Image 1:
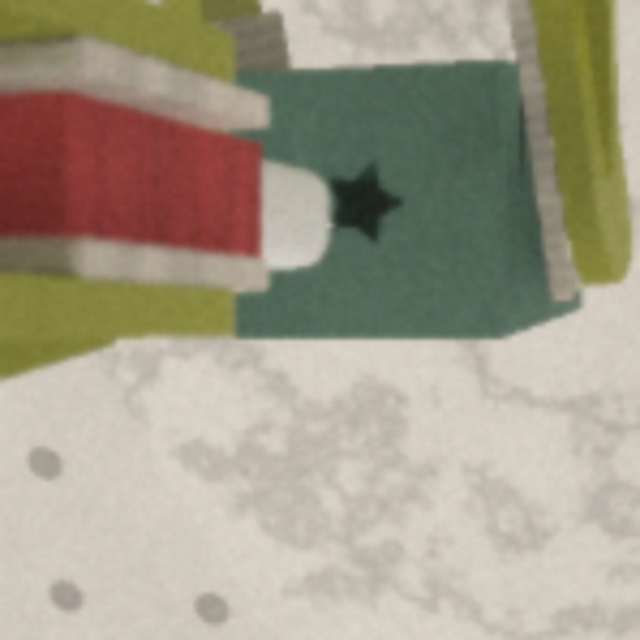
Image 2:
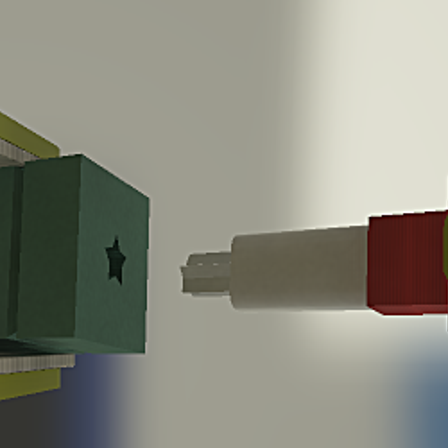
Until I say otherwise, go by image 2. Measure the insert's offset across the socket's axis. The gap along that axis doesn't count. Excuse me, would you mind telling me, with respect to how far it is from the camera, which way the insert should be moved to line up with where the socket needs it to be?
Nearer the camera
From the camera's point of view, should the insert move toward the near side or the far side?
Toward the near side.
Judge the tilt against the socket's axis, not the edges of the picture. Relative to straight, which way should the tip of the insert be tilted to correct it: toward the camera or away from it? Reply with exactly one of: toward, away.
toward
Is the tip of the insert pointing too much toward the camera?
No
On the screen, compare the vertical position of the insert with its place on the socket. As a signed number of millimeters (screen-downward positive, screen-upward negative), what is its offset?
+2.2 mm
